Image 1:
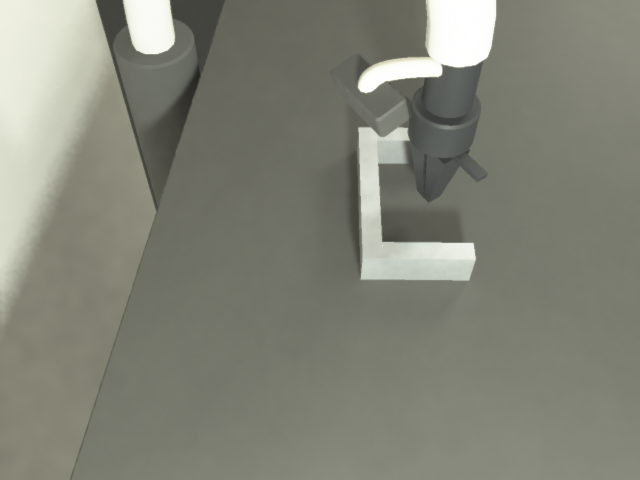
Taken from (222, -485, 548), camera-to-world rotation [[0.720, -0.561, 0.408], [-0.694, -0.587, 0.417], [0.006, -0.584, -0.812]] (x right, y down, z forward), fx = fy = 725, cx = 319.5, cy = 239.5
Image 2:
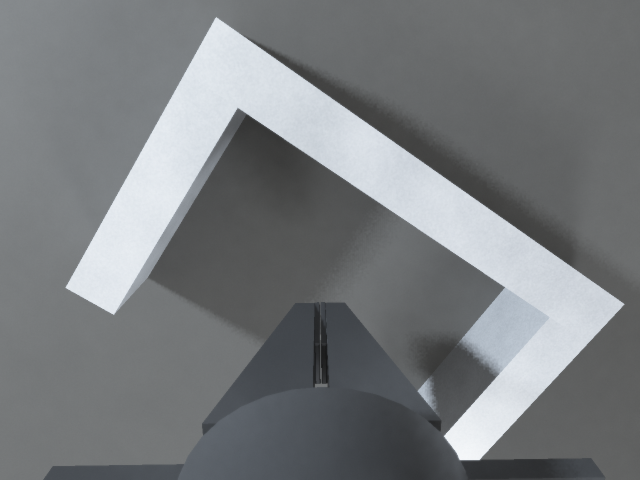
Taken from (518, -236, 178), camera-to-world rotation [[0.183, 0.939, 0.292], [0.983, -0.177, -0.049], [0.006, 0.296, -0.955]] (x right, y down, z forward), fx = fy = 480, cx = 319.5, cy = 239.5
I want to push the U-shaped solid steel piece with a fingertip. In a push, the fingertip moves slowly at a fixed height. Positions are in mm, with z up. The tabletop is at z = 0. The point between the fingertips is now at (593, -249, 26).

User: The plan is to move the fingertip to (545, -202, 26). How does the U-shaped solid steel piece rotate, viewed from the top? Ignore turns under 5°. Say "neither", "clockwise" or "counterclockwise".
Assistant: neither

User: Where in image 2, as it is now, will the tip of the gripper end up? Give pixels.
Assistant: (441, 157)

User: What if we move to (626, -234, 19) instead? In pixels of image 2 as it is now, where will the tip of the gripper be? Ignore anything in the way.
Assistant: (375, 382)

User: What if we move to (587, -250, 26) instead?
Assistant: (315, 303)
